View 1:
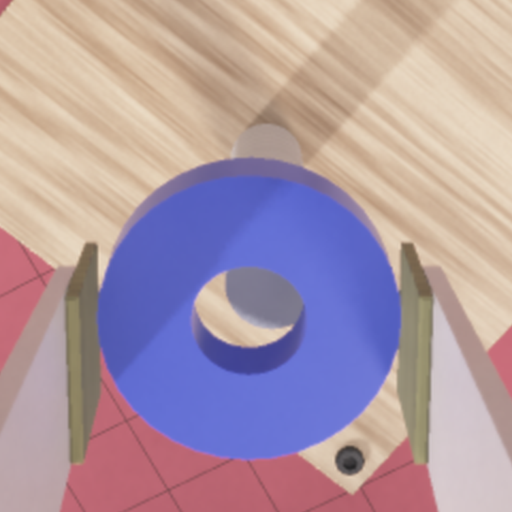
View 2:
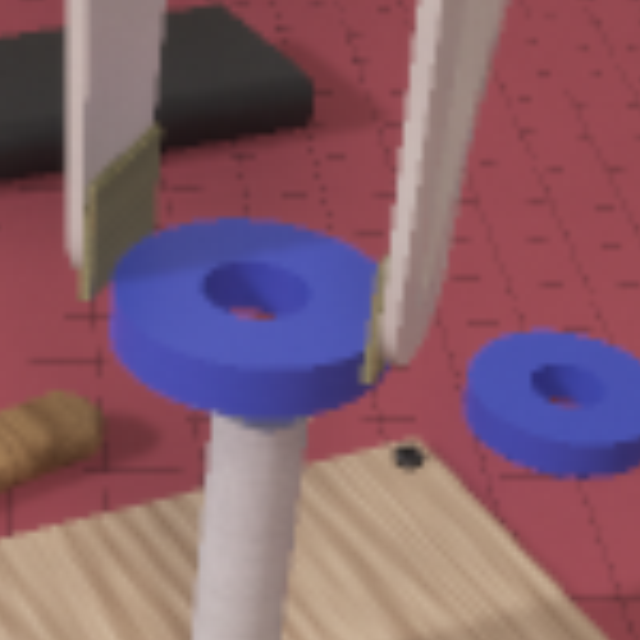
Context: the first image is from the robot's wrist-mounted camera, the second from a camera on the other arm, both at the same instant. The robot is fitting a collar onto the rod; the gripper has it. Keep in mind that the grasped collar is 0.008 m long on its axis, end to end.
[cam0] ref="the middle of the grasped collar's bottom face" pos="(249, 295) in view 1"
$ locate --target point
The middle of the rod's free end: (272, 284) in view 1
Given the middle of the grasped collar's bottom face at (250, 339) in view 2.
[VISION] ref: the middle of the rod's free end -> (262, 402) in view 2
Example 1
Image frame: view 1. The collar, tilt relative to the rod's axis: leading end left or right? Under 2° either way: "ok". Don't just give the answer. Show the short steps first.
Leading end at (249, 295)
10 mm back along its center line: (249, 330)
If it were straight, that would be at (249, 330)
The difference has a component of 0.0 px right
At about 8.44 px/mm, that's 0.0 / 8.44 = 0.0 mm
Its tail end leans asin(0.0 / 10) = 0° that way
Answer: ok

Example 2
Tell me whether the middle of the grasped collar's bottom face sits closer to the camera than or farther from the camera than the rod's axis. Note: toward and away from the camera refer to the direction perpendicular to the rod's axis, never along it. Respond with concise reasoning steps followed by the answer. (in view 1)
View 1: leading end at (249, 295), rod at (272, 284)
View 2: leading end at (250, 339), rod at (262, 402)
Let g be the gap along the axis, d the offset away from view 1's camera, and s the offset to the right in view 1
s ≈ -3.1 mm
In view 1 it looks 1.2 mm out along the axis: 0.39 g + 0.92 d + 0.02 s = 1.2
In view 2 it looks 7.9 mm out along the axis: 0.83 g - 0.53 d - 0.17 s = 7.9
Solving: g = 7.7 mm, d = -1.9 mm
Answer: closer

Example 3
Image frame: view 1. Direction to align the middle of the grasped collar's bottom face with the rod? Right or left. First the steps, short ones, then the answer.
Leading end at (249, 295), rod at (272, 284)
Gap along the axis ≈ 7.7 mm
Pushed straight on, it lands at (249, 271)
Its miss has a component of 23.0 px left
Scale that way ≈ 7.51 px/mm
Offset = 23.0 / 7.51 = 3.1 mm
Answer: right
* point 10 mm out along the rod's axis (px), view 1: (274, 317)
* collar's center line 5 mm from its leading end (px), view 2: (254, 306)
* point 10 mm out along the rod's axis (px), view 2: (269, 338)
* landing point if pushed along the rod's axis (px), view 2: (245, 388)
